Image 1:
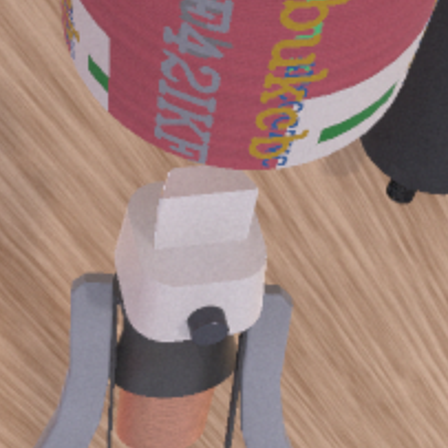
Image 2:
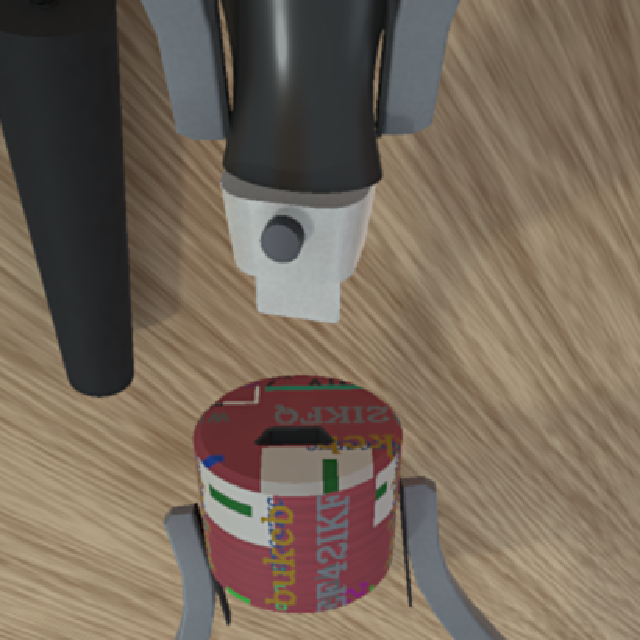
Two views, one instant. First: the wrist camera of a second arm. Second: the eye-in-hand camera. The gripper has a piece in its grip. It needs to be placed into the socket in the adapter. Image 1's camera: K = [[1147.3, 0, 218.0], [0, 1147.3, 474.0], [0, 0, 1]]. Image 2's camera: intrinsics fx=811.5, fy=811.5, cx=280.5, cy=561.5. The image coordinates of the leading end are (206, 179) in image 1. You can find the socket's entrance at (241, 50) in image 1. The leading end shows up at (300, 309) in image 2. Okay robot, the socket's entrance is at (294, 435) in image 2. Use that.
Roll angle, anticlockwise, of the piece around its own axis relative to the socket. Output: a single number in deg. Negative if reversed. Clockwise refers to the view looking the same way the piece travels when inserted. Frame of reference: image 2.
-13

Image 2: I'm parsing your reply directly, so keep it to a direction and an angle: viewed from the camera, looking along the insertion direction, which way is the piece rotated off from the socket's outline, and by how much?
clockwise 13°

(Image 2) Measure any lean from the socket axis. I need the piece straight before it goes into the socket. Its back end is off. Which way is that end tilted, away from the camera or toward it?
Toward the camera.

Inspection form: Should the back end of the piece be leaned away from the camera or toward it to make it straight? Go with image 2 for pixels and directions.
The back end should be leaned 9° away from the camera.

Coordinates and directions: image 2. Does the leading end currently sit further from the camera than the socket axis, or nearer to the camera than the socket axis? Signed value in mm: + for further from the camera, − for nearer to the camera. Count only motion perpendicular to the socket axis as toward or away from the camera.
-1.4

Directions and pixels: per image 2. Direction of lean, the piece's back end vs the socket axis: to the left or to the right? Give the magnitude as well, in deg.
1° right

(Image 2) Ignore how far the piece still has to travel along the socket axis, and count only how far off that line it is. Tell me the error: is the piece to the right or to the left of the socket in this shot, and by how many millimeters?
To the right, 1.6 millimeters

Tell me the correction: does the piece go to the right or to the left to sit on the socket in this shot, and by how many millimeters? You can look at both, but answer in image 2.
To the left, 1.6 millimeters
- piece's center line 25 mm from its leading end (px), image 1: (187, 280)
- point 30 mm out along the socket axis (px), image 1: (215, 182)
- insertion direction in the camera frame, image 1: [0.11, -0.29, -0.95]
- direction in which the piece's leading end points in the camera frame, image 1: [0.13, -0.43, -0.89]
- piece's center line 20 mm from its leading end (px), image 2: (301, 198)
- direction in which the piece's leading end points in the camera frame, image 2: [0.01, 0.62, 0.78]
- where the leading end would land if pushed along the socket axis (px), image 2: (302, 439)
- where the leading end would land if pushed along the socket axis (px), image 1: (228, 59)

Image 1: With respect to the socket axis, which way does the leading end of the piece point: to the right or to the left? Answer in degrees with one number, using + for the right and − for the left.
0

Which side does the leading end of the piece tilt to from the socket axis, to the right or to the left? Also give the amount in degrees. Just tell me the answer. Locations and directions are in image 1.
0°
